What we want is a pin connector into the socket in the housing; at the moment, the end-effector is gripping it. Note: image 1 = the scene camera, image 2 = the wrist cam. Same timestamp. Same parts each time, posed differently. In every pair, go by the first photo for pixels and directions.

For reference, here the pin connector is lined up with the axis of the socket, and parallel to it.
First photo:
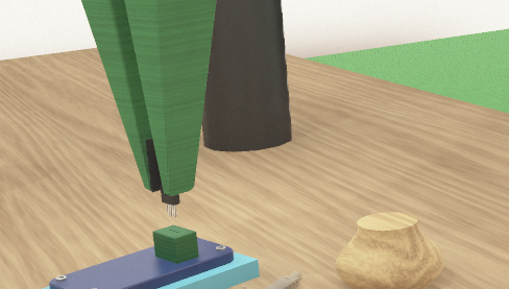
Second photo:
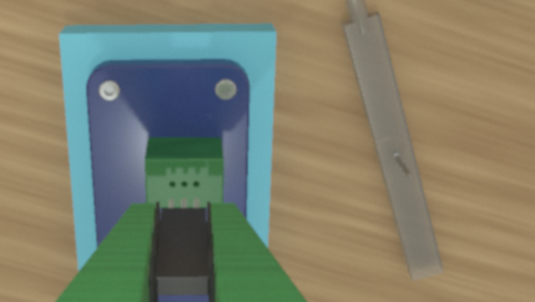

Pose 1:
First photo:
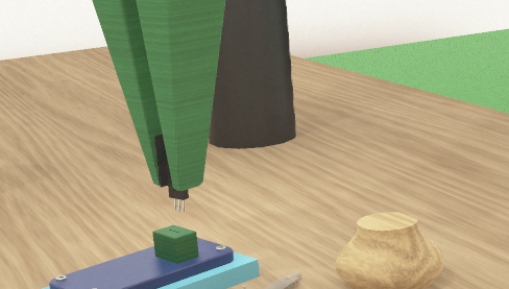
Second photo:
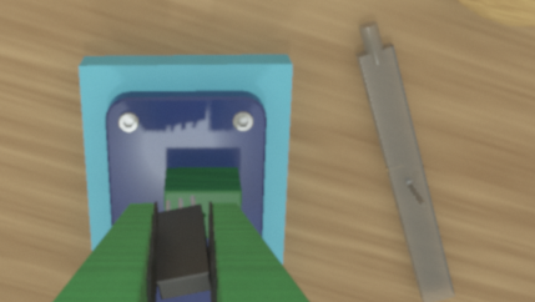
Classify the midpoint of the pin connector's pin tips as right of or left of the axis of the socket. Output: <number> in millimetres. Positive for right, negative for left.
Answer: 3.6

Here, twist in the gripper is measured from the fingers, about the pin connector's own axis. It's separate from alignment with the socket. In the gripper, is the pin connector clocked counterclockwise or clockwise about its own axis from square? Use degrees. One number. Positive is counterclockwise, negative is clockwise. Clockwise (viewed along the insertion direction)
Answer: 11

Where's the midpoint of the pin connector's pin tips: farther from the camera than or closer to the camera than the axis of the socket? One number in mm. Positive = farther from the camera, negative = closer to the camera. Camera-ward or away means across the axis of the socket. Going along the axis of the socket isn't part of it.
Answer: 8.1

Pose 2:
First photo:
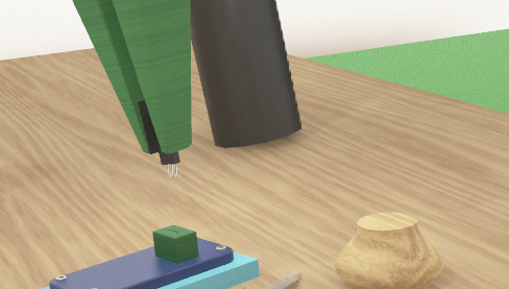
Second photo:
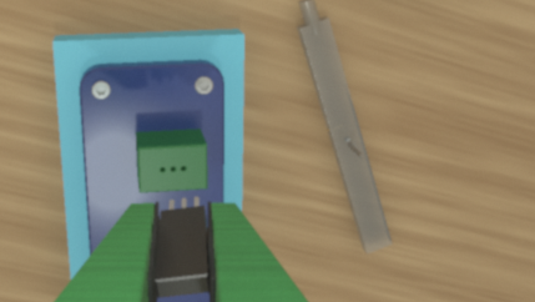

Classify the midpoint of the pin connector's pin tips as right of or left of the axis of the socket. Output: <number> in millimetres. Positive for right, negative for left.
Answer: 2.7

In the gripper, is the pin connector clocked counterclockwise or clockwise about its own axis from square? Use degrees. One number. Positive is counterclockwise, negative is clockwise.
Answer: 7

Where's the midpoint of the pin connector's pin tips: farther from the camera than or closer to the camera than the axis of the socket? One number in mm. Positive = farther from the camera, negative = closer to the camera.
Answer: 1.9

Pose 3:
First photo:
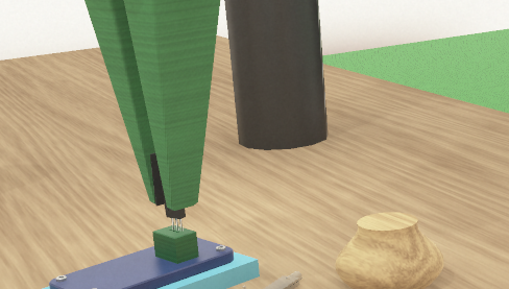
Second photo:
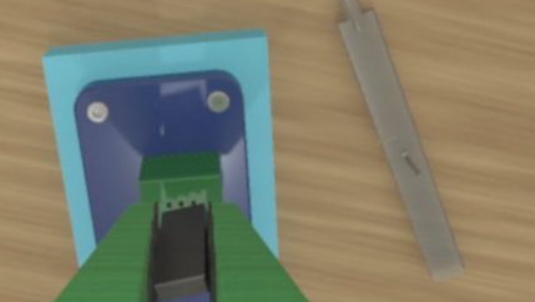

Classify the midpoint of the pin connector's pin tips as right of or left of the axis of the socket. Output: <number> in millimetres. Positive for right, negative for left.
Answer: 1.8

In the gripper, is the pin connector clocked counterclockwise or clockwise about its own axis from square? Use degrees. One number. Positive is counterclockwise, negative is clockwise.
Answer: 15

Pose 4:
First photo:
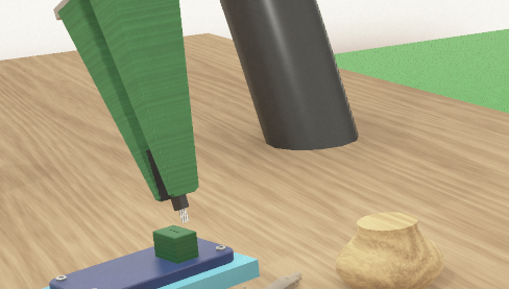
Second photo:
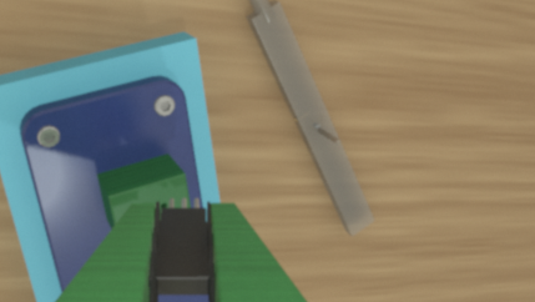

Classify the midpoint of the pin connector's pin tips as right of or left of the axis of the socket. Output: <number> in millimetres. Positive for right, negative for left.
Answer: 5.5

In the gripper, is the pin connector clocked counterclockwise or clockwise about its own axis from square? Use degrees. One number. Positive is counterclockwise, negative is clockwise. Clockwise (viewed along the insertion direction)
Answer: 0

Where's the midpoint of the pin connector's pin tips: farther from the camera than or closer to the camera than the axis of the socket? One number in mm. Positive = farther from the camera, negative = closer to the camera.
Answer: -3.4
